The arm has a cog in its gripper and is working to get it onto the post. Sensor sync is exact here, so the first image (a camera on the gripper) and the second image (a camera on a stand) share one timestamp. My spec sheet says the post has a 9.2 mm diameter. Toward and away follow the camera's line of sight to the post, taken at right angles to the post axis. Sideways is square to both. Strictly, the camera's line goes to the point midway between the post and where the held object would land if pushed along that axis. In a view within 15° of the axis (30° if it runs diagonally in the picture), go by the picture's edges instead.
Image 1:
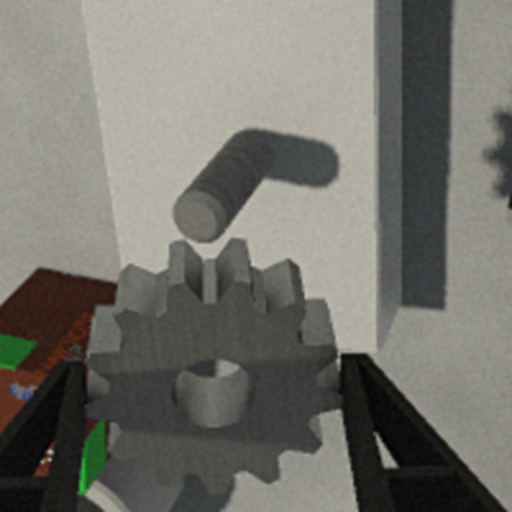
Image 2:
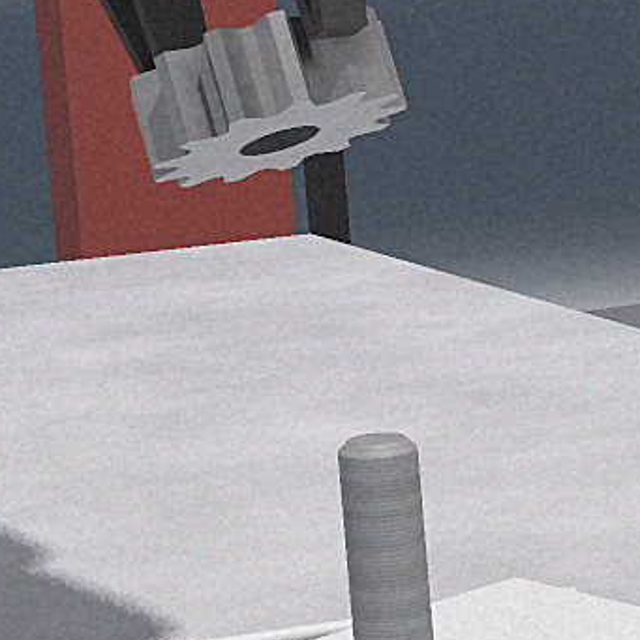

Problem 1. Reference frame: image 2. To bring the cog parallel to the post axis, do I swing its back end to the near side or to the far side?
near side
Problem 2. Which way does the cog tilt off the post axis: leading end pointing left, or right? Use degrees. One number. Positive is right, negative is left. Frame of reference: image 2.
11
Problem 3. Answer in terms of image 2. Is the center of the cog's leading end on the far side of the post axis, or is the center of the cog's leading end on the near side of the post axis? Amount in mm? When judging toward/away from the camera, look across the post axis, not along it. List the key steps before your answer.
Image 2: leading end at (279, 140), post at (376, 438)
Image 1: leading end at (212, 345), post at (196, 221)
Let g be the gap along the axis, d the offset away from image 2's camera, and s the offset to the right in image 2
s ≈ -8.3 mm
In image 2 it looks 36.0 mm out along the axis: 0.98 g + 0.2 d = 36.0
In image 1 it looks 11.7 mm across the axis (right is positive): 1.0 d + 0.04 s = 11.7
Solving: g = 34.3 mm, d = 12.0 mm
Final answer: far side, 12.0 mm
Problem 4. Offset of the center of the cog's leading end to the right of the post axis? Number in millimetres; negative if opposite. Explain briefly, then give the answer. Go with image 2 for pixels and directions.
Leading end at (279, 140), post at (376, 438)
Gap along the axis ≈ 34.3 mm
Pushed straight on, it lands at (304, 424)
Its miss has a component of 70.9 px left
Scale that way ≈ 8.5 px/mm
Offset = 70.9 / 8.5 = 8.3 mm
Final answer: -8.3
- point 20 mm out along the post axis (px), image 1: (149, 280)
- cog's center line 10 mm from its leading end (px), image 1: (213, 389)
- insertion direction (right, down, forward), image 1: [0.32, -0.54, 0.78]
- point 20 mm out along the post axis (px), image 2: (361, 265)
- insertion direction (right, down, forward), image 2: [0.09, 1.00, 0.03]
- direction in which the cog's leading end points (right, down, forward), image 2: [0.27, 0.93, -0.26]
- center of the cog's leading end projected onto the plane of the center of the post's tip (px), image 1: (285, 231)
